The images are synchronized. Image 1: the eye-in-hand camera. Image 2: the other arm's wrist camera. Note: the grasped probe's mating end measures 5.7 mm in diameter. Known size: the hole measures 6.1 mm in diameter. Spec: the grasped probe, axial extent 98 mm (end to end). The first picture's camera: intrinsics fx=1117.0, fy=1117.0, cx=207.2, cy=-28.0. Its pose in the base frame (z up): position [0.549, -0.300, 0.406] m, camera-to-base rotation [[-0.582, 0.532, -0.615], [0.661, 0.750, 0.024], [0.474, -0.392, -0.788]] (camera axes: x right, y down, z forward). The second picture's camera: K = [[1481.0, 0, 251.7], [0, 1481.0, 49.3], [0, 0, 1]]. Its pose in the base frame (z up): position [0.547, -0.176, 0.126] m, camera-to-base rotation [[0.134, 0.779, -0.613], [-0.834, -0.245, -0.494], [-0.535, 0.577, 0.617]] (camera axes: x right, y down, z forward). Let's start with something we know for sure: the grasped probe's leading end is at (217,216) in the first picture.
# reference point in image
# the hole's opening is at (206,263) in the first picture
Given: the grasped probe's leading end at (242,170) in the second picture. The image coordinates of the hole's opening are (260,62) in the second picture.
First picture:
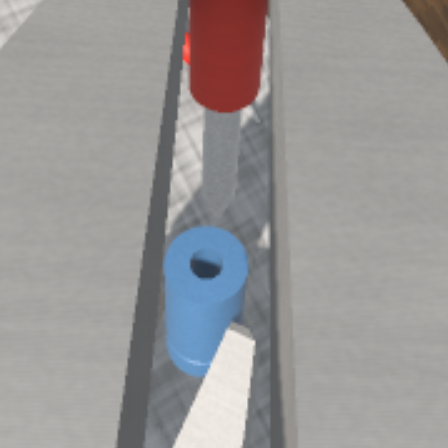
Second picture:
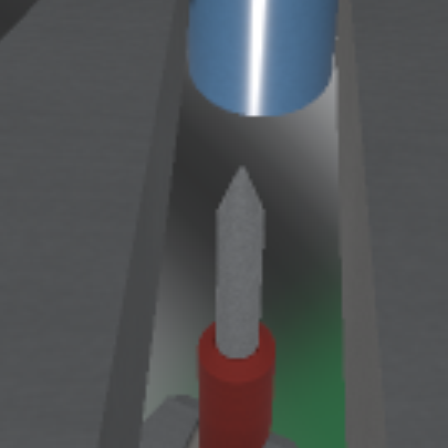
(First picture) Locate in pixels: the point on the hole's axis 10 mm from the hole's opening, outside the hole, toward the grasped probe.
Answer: (207,237)
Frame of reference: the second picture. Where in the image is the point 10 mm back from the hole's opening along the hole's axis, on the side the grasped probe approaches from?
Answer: (257,124)
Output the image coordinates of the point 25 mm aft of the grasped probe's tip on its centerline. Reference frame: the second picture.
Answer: (238,292)
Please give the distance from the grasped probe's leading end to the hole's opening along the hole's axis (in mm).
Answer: 18.3
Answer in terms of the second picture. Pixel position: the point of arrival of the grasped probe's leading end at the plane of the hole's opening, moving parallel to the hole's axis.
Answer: (246,60)
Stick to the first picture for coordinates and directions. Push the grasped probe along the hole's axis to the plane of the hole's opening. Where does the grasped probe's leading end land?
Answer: (214,266)
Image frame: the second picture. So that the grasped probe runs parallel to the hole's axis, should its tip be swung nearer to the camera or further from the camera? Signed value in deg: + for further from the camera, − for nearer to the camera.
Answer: 1
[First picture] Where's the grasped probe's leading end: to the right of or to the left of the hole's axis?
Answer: right
